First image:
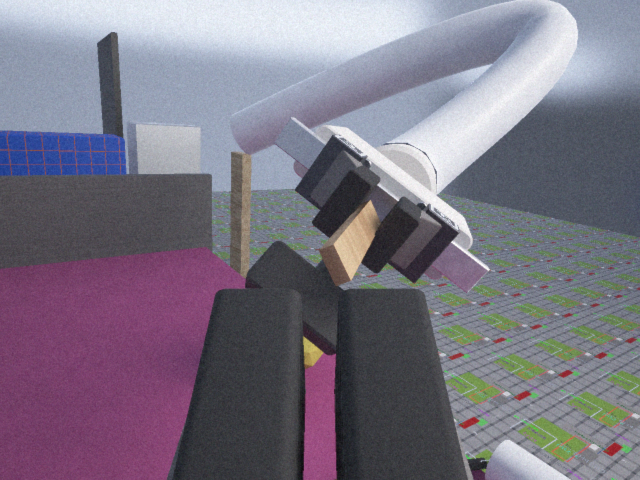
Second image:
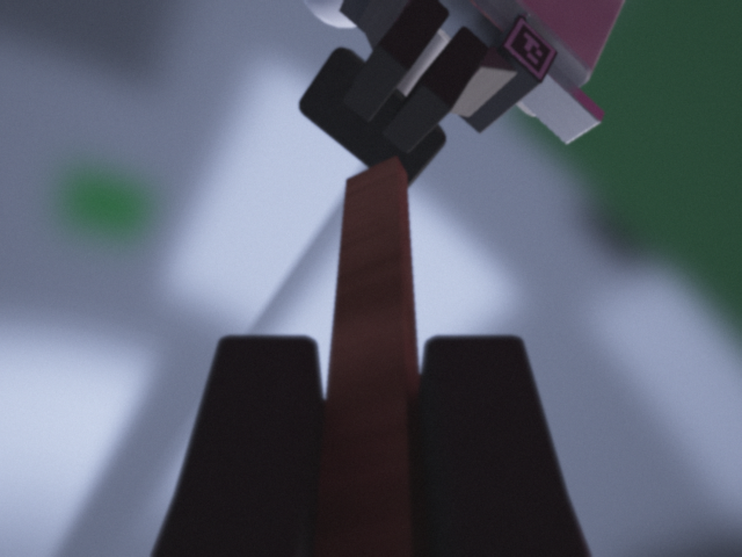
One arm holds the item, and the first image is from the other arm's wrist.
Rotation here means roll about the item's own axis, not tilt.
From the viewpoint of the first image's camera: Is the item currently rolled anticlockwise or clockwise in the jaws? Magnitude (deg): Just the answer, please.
clockwise, 28 deg

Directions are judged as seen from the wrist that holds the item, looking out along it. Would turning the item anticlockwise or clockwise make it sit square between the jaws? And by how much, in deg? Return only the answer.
clockwise, 28 deg
